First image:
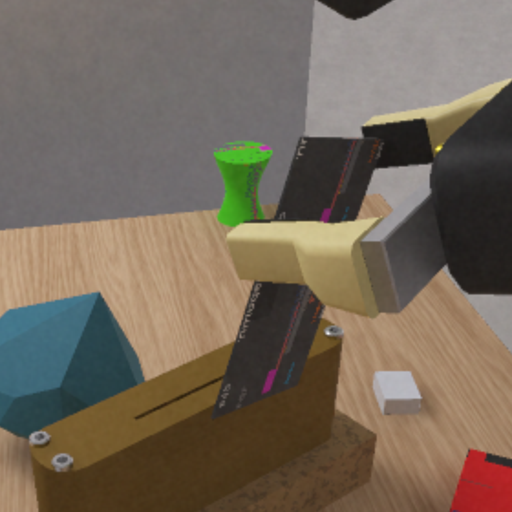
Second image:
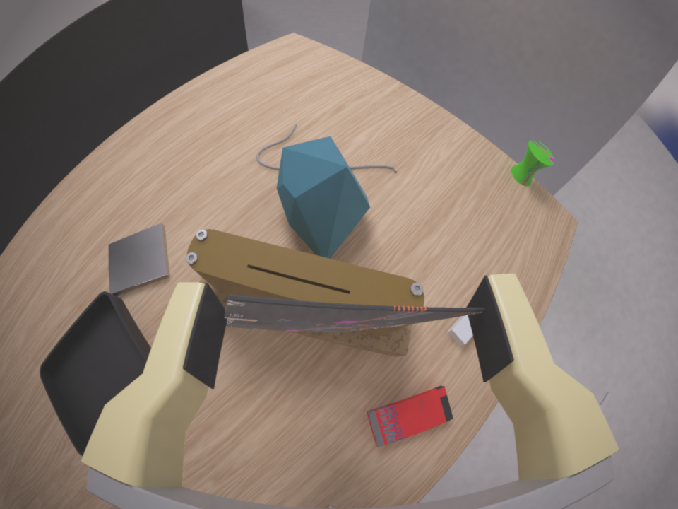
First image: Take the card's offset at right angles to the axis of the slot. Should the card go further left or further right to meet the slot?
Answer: left

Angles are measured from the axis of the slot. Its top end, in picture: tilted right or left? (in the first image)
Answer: right

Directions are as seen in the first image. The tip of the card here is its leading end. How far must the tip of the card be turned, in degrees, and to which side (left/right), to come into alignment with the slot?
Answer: 15 degrees, right

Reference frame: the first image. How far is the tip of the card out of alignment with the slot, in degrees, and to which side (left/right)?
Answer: 15 degrees, left

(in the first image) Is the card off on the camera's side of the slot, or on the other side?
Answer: the camera's side

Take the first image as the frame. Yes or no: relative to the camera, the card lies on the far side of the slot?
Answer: No

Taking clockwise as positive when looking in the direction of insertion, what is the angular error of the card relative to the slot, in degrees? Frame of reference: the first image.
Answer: -15°

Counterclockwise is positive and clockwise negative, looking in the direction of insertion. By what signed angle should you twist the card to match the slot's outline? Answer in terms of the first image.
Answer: -15°

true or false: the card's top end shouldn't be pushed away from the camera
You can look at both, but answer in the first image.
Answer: true

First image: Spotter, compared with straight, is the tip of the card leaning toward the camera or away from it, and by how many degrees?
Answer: Toward the camera, 13°
